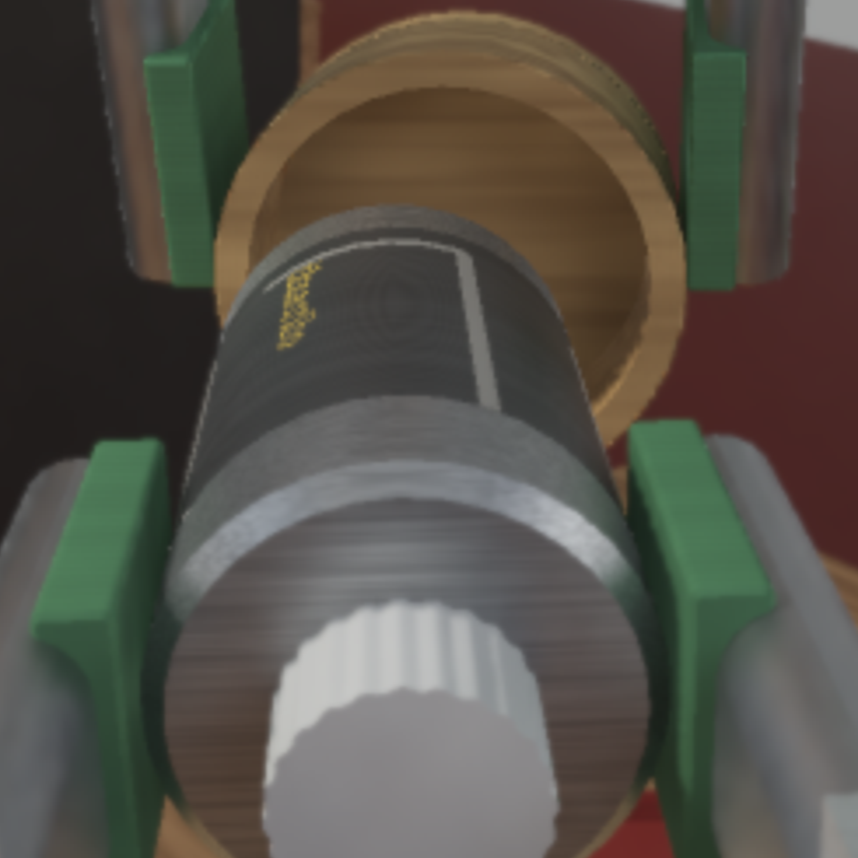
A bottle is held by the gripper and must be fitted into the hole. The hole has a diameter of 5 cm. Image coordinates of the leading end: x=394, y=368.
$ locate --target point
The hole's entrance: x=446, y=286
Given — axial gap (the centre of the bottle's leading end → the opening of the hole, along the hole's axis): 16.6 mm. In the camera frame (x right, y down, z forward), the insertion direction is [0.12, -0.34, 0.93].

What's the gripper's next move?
Swing the bottle's tail end 7° to the left and 3° away from the viewer, pivoting on its leading end. Move the bottle 0.0056 m toward the viewer. Then guide it straight in.
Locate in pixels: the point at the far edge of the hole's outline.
x=392, y=461
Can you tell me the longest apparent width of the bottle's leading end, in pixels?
314 px
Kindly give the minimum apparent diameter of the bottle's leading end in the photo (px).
292 px
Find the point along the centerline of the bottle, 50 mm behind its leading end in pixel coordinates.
x=401, y=574
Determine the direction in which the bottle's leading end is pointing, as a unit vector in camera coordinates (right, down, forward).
[-0.02, -0.33, 0.94]
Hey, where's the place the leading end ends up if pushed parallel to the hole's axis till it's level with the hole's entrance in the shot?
x=410, y=319
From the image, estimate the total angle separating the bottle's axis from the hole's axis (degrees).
8°
